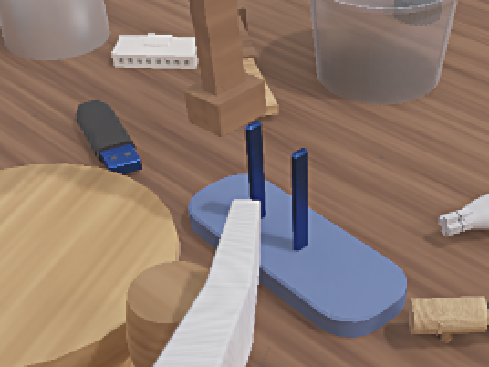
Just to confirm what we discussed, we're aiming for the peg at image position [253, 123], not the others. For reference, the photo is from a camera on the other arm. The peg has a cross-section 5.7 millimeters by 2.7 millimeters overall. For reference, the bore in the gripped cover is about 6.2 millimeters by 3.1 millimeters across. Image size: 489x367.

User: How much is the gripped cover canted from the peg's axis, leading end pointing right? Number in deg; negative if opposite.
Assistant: 3
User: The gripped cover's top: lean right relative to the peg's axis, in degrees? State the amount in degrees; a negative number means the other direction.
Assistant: -3
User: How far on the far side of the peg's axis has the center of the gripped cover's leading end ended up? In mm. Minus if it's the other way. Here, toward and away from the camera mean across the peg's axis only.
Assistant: -43.7
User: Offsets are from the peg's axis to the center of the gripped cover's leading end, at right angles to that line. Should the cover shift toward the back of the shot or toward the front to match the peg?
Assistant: Toward the back
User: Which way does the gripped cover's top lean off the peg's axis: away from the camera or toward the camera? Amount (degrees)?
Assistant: Away, 2°
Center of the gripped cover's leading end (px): [228, 117]
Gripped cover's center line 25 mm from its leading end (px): [214, 14]
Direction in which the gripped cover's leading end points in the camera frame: [0.05, 0.76, 0.64]
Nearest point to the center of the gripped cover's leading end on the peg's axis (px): [248, 33]
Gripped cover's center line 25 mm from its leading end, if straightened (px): [220, 15]
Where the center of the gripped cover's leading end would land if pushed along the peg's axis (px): [236, 214]
